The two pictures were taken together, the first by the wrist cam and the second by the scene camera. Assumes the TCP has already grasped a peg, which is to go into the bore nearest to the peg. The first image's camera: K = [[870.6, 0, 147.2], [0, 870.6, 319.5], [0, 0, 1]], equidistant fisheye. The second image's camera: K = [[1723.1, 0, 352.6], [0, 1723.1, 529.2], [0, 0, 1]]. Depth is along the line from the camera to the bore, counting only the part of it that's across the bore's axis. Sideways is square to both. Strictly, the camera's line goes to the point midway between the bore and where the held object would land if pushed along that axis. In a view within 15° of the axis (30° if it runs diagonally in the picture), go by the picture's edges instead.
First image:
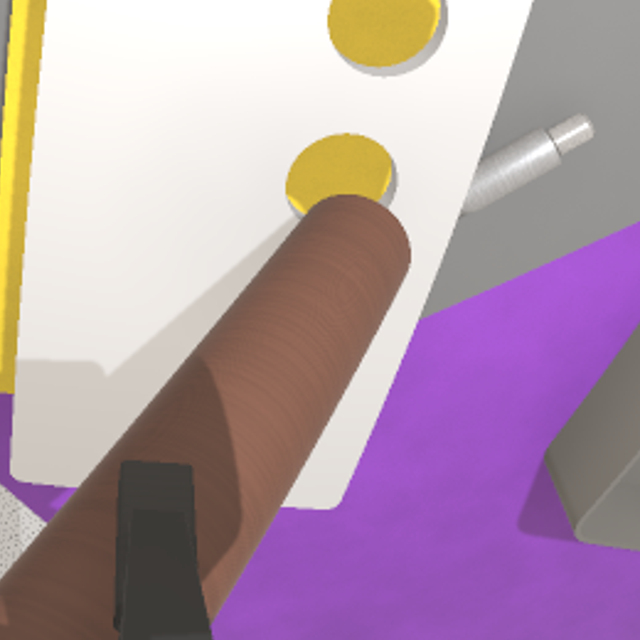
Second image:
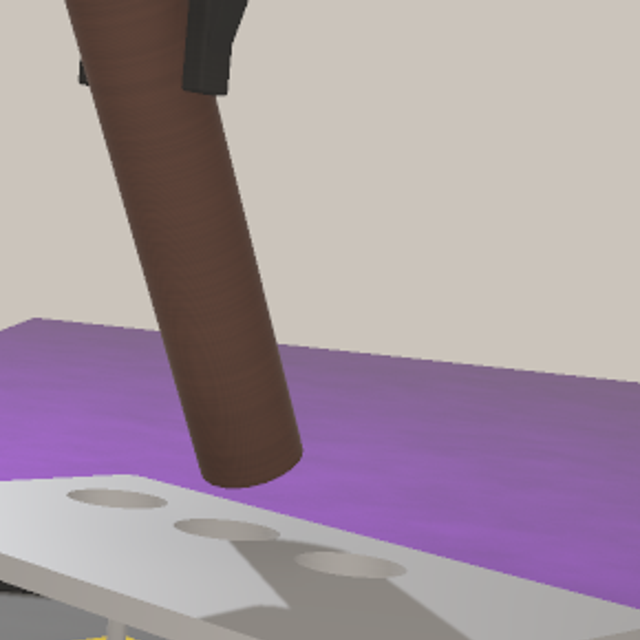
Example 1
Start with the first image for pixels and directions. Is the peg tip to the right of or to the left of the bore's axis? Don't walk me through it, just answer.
Left
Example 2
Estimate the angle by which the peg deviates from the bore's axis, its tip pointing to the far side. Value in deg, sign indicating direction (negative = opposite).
15
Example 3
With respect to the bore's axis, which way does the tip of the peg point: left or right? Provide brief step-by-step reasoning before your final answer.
Tip at x=354, y=248
50 mm back along its center line: x=256, y=394
If it were straight, that would be at x=414, y=429
The difference has a component of 137.8 px left
At about 6.63 px/mm, that's 137.8 / 6.63 = 20.8 mm
Its tail end leans asin(20.8 / 50) = 25° that way, so its tip points right
Answer: Right
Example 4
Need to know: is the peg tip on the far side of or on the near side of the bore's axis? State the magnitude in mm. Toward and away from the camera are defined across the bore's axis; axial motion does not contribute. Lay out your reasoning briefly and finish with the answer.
The first image: tip at x=354, y=248, bore at x=342, y=185
The second image: tip at x=251, y=459, bore at x=227, y=529
Let g be the gap along the axis, d the offset away from the first image's camera, and s the offset to the right in the first image
s ≈ -2.2 mm
In the first image it looks 12.3 mm out along the axis: 0.51 g + 0.86 d + 0.01 s = 12.3
In the second image it looks 15.8 mm out along the axis: 0.98 g - 0.04 d + 0.18 s = 15.8
Solving: g = 16.7 mm, d = 4.4 mm
Answer: 4.4 mm to the far side
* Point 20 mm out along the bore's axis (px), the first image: x=361, y=236
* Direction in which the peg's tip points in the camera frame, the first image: [0.48, -0.50, 0.72]
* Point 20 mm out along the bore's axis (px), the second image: x=235, y=440
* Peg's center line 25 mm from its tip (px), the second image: x=225, y=360
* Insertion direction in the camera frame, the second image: [-0.11, 0.98, 0.18]
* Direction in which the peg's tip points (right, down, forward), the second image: [0.19, 0.82, 0.54]
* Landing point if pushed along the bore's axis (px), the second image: x=244, y=533
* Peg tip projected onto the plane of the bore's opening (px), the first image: x=338, y=205
